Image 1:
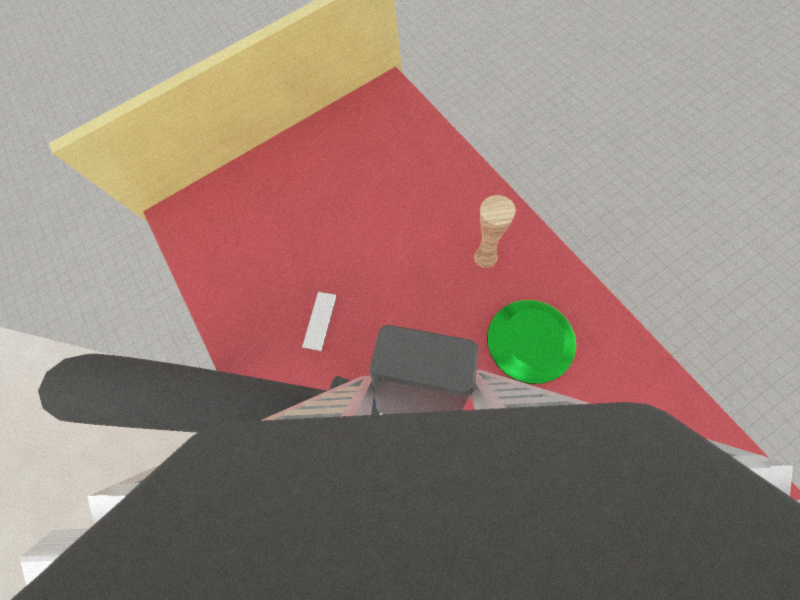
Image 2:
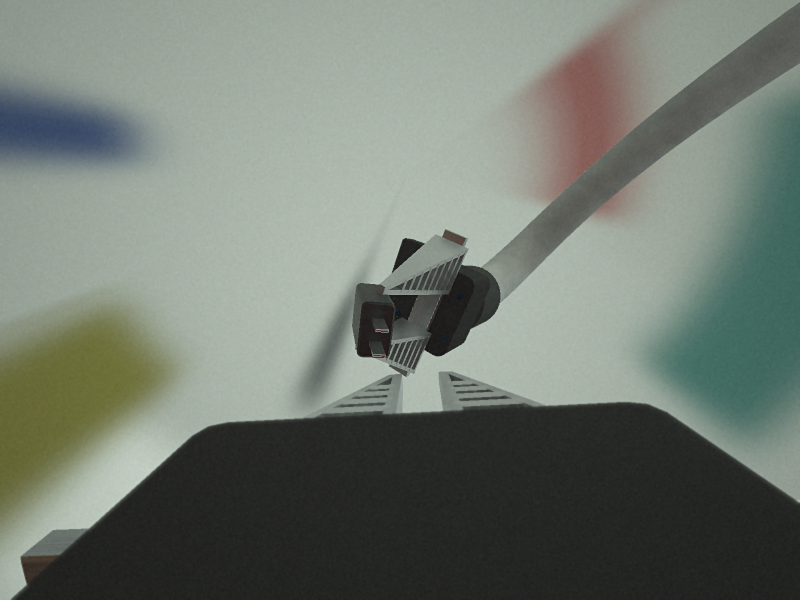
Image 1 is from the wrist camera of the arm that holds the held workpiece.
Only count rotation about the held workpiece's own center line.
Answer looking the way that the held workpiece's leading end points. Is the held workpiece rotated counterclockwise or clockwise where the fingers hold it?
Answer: clockwise
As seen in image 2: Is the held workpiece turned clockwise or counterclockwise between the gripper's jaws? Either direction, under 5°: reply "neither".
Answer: counterclockwise
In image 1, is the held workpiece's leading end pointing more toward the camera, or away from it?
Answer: away
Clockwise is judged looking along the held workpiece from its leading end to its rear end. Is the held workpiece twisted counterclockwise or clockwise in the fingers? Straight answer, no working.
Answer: counterclockwise
